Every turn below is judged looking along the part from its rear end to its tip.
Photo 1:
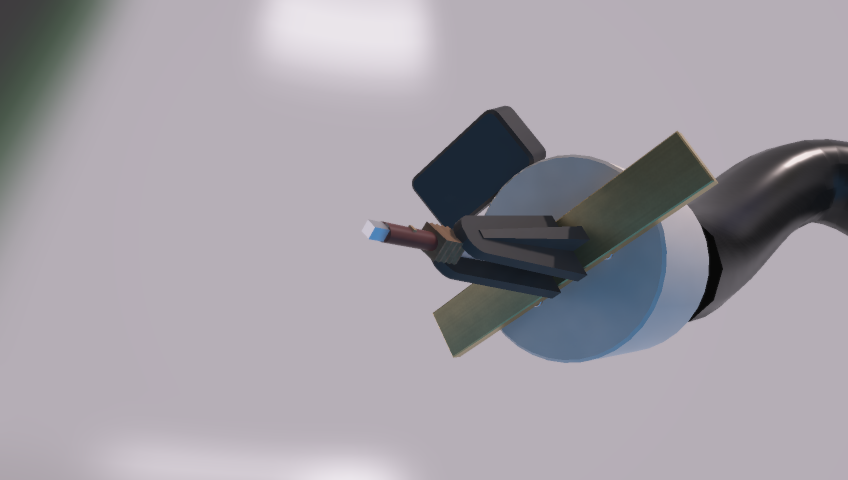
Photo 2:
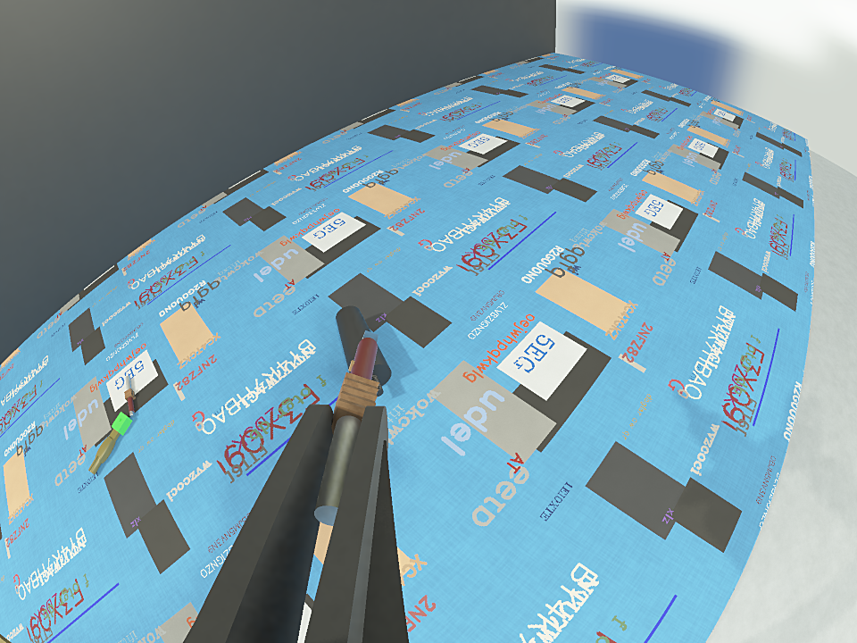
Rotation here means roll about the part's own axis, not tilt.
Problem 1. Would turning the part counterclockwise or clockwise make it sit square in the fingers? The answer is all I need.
counterclockwise
